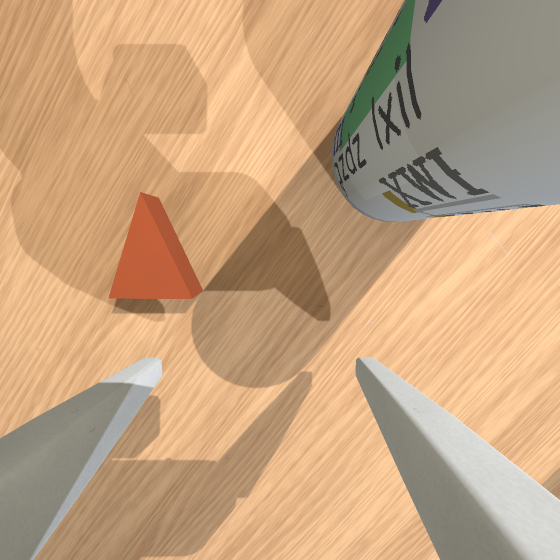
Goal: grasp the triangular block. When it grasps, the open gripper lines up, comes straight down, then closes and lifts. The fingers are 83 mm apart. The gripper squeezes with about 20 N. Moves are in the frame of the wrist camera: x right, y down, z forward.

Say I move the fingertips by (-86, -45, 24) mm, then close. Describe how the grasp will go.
A finger hits the triangular block on the way in.

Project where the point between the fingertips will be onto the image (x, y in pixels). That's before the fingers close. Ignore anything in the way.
(99, 265)
